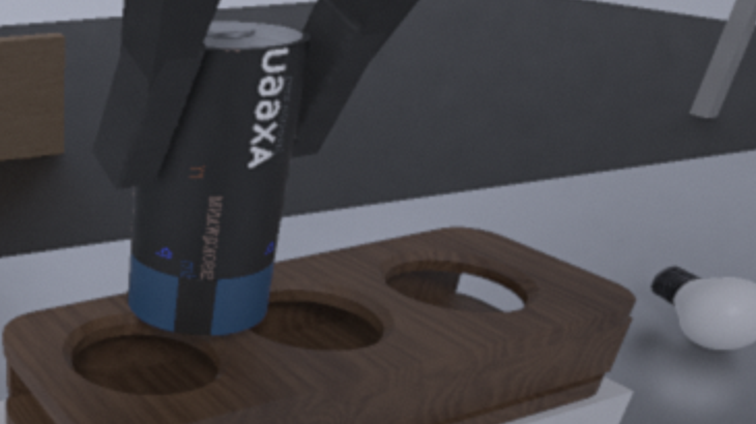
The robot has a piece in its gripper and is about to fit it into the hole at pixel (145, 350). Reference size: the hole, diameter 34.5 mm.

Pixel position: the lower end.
[195, 304]
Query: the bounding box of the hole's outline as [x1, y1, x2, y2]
[71, 316, 221, 390]
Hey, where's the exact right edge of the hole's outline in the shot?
[221, 356]
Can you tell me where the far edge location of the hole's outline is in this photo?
[150, 316]
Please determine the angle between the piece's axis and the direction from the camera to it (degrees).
64 deg
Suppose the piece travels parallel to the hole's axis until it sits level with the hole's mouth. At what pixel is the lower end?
[194, 321]
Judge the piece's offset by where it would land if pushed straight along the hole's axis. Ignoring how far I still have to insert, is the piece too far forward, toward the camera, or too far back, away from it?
It's too far back.
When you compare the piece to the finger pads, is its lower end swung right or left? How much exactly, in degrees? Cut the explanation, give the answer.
left, 1 deg
